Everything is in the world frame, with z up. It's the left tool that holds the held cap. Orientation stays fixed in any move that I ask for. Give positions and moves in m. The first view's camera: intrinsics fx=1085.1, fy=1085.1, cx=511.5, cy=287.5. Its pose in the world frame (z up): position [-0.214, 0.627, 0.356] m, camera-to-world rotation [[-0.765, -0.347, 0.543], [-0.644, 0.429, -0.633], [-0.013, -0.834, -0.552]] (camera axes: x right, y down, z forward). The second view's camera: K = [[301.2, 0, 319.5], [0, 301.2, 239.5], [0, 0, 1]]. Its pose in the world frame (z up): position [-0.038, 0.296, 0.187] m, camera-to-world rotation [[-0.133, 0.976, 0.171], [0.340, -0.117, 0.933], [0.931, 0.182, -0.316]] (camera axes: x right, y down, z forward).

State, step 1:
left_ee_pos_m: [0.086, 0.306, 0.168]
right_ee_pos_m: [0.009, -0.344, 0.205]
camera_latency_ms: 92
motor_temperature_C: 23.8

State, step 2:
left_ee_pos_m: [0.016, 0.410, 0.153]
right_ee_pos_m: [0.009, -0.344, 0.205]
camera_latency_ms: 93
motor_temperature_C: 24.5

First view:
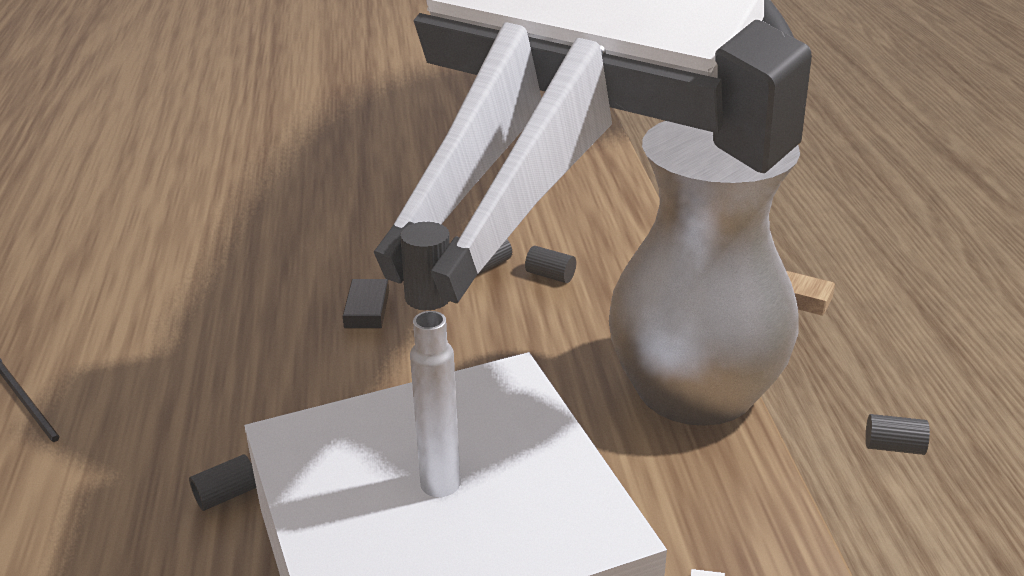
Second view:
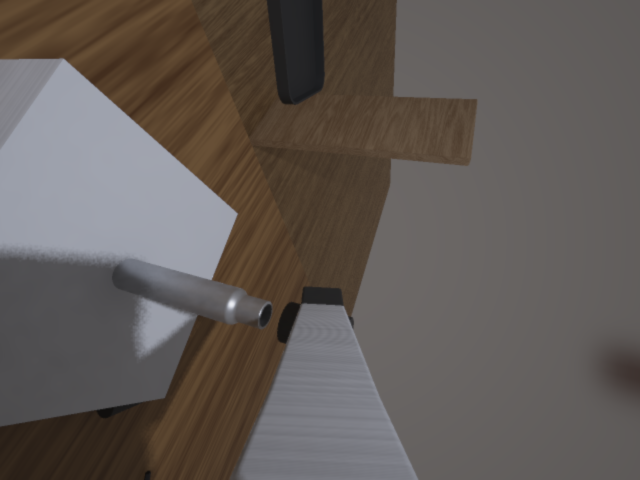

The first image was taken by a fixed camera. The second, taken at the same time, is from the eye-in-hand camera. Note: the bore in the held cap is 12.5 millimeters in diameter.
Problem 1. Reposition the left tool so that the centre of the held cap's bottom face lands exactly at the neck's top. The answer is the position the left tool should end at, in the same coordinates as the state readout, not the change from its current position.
[0.016, 0.410, 0.143]
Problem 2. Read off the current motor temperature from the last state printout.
24.5 C
